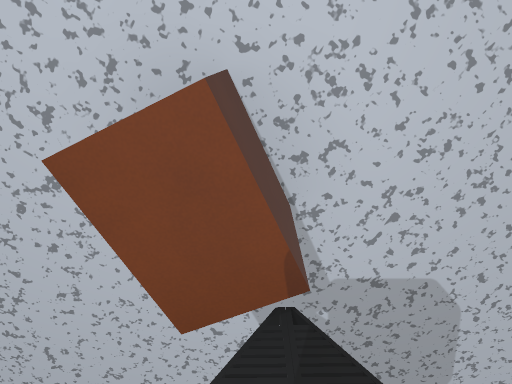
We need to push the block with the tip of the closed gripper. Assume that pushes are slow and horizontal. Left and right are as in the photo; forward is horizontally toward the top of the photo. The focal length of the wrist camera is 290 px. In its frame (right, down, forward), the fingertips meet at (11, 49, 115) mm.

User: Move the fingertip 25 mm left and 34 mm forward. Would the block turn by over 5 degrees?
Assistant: Yes
